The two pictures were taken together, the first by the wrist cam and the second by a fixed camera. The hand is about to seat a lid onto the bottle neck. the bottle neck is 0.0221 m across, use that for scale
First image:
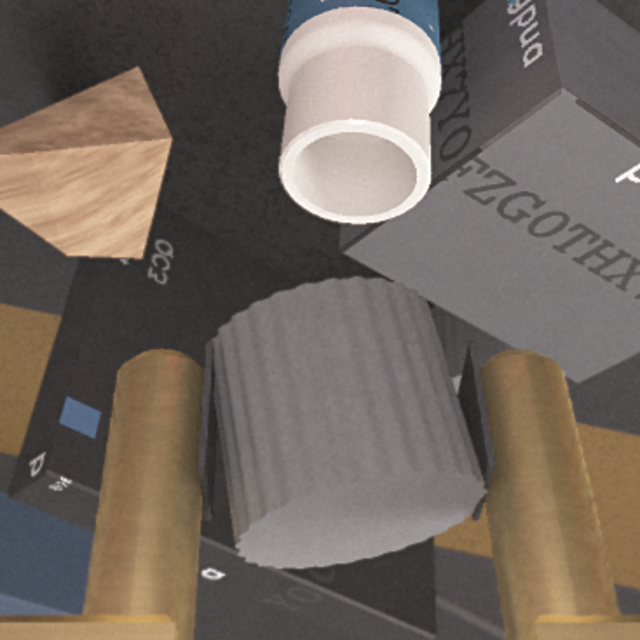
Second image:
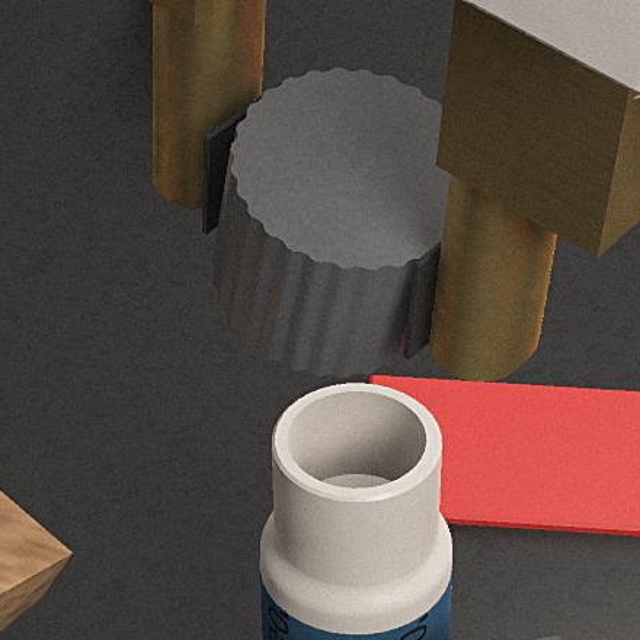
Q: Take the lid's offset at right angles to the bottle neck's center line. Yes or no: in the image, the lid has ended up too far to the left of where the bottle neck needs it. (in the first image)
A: Yes

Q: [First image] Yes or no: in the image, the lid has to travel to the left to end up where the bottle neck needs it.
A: No

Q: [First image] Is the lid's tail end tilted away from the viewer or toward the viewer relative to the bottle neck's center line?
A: Away

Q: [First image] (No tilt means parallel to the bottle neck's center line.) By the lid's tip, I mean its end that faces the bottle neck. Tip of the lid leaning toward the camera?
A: Yes

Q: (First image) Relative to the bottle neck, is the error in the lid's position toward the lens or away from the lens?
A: Away from the lens

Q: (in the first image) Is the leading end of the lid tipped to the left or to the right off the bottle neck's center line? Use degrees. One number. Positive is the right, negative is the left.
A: -16

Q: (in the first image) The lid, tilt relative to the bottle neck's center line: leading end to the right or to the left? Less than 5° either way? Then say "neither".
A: Left
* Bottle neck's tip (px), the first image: [354, 176]
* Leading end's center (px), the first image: [320, 337]
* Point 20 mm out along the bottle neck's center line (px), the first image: [348, 289]
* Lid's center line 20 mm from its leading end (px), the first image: [357, 498]
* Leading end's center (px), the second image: [328, 278]
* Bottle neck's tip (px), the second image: [356, 438]
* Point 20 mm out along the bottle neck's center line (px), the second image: [357, 322]
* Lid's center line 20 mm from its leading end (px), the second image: [351, 180]
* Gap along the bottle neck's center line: 26.5 mm
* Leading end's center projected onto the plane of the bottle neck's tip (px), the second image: [329, 434]
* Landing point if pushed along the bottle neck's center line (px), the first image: [331, 181]

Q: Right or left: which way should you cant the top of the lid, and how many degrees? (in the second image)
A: Left, 8 degrees

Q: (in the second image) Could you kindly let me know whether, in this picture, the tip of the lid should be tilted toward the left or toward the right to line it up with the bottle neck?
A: The tip should be tilted toward the right.

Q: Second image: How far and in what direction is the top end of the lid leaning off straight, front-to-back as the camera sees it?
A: 15° toward the camera

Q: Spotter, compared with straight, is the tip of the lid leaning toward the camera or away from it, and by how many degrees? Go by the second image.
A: Away from the camera, 15°
